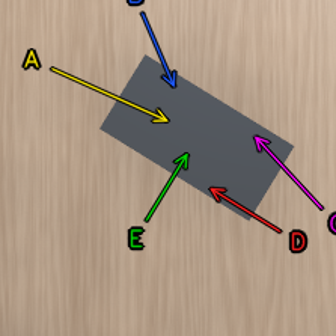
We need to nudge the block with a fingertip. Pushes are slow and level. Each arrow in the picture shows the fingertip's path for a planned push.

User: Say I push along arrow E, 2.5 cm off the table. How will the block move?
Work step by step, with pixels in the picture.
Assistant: The push goes from [146, 220] to [186, 154].
In the picture, it goes mostly up.
The center of mass is at [193, 135].
The push's line passes through the center of mass.
Pushing up, through the center of mass, slides it with almost no turn.
Answer: It slides along with almost no turn.
